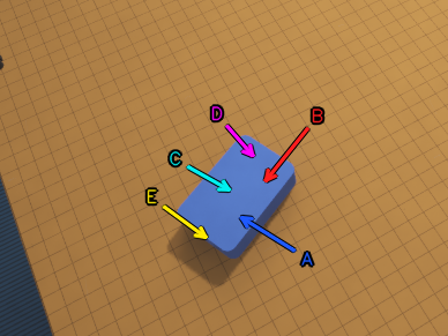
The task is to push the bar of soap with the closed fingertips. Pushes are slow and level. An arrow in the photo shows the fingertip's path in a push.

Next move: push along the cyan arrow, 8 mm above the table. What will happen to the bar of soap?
It slides along with almost no turn.
